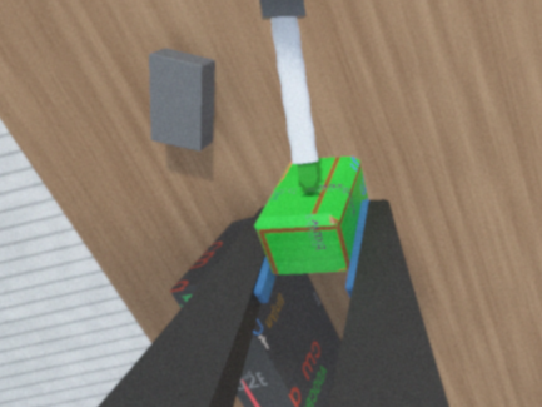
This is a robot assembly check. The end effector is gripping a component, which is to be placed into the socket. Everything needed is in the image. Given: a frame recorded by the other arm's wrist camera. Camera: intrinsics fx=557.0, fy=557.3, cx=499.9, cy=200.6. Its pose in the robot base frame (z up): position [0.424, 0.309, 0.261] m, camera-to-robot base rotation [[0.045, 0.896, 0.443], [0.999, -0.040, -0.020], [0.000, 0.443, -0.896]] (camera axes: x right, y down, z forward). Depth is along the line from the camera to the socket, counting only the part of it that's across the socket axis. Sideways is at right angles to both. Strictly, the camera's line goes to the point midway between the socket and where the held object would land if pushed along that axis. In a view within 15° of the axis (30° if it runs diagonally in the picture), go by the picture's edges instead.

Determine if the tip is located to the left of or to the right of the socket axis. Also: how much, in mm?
0.0 mm

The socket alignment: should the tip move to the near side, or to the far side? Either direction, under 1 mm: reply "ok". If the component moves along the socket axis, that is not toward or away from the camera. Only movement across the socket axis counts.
ok

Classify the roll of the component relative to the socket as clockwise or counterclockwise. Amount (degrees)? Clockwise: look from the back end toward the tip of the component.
Can't tell exactly from this view: probably between 10 degrees counterclockwise and 42 degrees counterclockwise. A closer look or another angle would help.

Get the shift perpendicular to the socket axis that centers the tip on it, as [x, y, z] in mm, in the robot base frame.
[0.0, 0.0, 0.0]

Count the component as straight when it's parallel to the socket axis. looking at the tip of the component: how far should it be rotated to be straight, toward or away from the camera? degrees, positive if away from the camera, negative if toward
+21°

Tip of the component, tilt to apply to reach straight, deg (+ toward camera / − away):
-21°

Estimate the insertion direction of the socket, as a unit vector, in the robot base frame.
[0.99, 0.00, -0.14]

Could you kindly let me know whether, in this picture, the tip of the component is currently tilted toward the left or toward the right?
The tip is tilted toward the left.
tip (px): [309, 186]
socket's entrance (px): [311, 193]
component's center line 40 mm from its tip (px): [283, 12]
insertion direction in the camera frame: [0.04, 0.82, 0.57]
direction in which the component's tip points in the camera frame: [0.07, 0.97, 0.22]
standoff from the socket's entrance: 2.1 mm
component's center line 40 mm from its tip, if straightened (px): [261, 19]
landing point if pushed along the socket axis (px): [311, 193]
